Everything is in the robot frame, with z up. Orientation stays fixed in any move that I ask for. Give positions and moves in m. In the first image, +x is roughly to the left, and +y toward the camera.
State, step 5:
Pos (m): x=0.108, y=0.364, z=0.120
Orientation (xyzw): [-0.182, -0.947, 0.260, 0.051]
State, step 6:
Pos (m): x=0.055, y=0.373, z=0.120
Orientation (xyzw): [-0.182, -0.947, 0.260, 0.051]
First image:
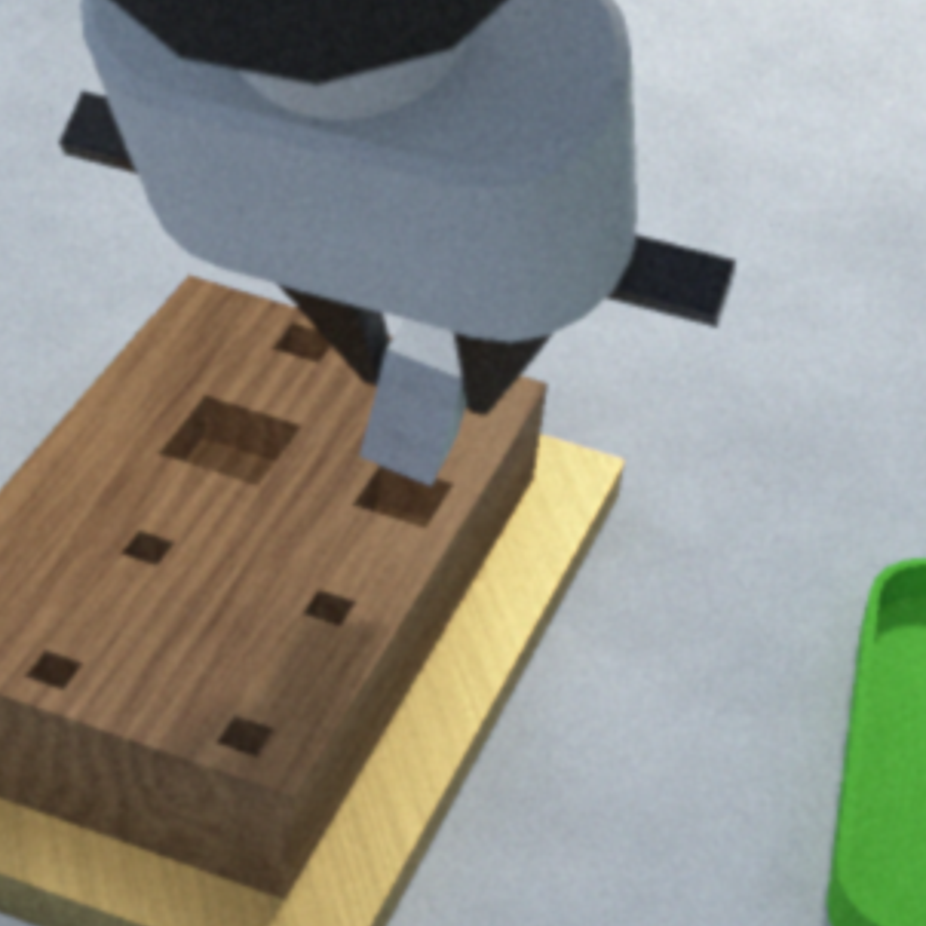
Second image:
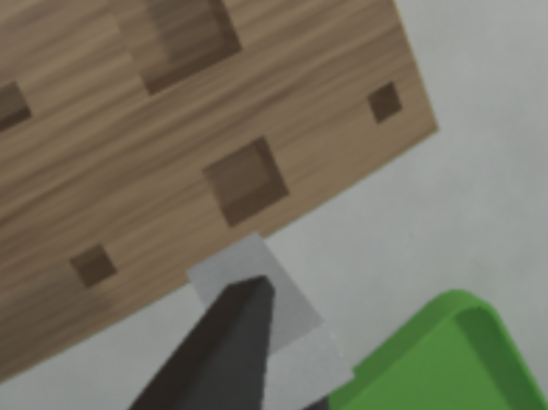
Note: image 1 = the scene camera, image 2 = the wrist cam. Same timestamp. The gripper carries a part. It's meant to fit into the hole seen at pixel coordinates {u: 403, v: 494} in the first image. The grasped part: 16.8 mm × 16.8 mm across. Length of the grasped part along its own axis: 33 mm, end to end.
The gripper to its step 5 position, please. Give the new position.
x=0.108, y=0.364, z=0.120
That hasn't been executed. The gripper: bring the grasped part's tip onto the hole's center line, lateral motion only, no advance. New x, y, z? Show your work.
Now at x=0.055, y=0.373, z=0.120
Move by x=-0.002, y=-0.018, z=0.000
x: 0.055 - 0.002 = 0.053
y: 0.373 - 0.018 = 0.355
z: 0.120 + 0.000 = 0.120
=> x=0.053, y=0.355, z=0.120
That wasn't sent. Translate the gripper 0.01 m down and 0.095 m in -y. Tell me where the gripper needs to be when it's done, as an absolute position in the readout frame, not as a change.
x=0.055, y=0.278, z=0.110
